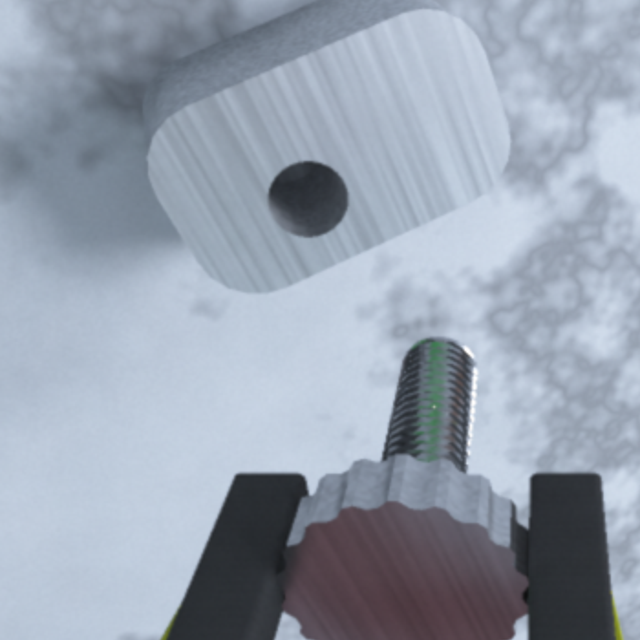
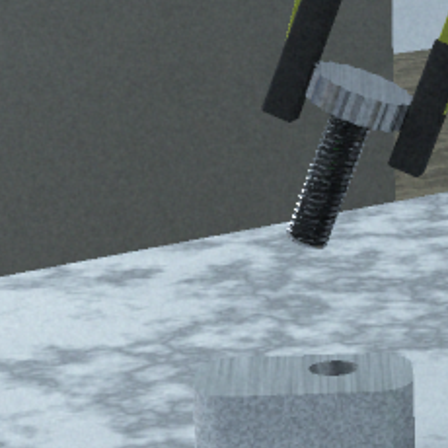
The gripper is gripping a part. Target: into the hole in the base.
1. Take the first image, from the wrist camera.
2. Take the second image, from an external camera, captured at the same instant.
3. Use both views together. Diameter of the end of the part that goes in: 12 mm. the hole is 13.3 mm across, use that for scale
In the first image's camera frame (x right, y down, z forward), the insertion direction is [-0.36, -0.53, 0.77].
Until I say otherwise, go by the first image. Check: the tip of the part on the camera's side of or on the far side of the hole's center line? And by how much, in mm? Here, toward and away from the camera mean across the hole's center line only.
21.1 mm to the far side

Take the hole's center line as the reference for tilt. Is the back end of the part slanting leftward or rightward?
It slants leftward.

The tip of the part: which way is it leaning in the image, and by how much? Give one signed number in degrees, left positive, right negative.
-20°
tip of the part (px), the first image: (440, 366)
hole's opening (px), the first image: (308, 200)
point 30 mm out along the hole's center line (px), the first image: (344, 276)
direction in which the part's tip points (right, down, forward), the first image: [0.00, -0.59, 0.81]
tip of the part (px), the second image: (305, 240)
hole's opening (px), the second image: (333, 368)
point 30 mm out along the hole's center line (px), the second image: (331, 259)
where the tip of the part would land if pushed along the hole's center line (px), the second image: (308, 346)
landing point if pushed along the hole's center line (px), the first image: (394, 284)

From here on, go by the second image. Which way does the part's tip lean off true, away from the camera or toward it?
Away

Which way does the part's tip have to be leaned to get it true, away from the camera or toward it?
Toward
